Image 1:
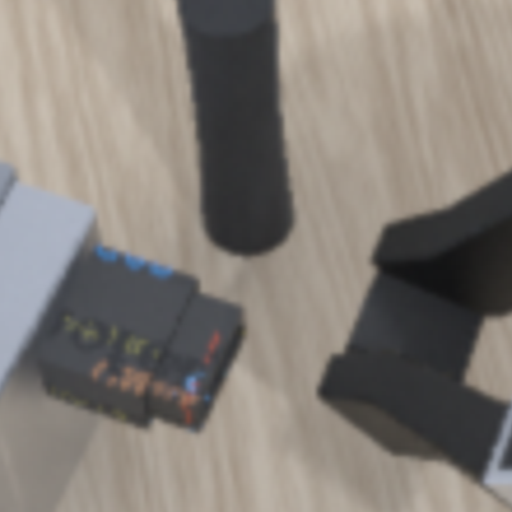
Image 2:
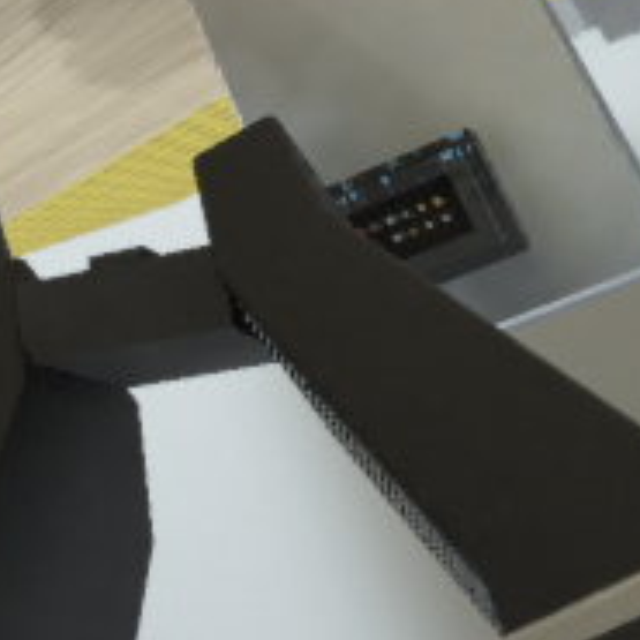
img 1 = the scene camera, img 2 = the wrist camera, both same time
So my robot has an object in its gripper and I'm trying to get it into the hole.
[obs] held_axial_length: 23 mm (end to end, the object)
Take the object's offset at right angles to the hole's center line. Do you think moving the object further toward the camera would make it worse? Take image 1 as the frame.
No

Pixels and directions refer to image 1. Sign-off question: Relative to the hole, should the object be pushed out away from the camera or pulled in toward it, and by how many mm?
In toward the camera, 6.0 mm

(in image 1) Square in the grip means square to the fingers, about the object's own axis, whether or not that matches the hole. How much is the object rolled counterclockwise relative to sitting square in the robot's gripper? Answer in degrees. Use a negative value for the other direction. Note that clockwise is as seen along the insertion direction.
-16

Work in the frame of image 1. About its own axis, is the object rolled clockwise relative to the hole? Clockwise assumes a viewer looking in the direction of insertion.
yes

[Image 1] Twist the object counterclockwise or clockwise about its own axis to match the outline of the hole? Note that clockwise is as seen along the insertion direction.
counterclockwise

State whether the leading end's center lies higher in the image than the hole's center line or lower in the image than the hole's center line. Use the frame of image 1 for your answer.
higher

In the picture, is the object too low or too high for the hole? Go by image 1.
It's too high in the picture.

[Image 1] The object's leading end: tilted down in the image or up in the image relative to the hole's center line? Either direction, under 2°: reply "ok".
up

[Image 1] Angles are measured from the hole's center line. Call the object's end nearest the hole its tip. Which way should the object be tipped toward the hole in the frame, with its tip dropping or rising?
dropping

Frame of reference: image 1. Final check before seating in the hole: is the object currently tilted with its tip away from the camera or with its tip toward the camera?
It is tilted with its tip 13° toward the camera.
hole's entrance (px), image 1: (222, 370)
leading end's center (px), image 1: (358, 315)
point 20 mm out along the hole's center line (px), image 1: (319, 403)
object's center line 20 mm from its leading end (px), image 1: (454, 356)
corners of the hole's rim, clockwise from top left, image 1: (240, 320), (242, 338), (204, 420), (201, 403)
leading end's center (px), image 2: (207, 339)
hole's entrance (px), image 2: (384, 233)
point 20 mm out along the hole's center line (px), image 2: (362, 240)
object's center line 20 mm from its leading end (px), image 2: (131, 309)
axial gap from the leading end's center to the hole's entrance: 20.7 mm
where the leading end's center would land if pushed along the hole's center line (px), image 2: (248, 320)
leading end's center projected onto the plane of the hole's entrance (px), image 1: (258, 282)

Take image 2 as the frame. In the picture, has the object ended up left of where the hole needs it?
Yes
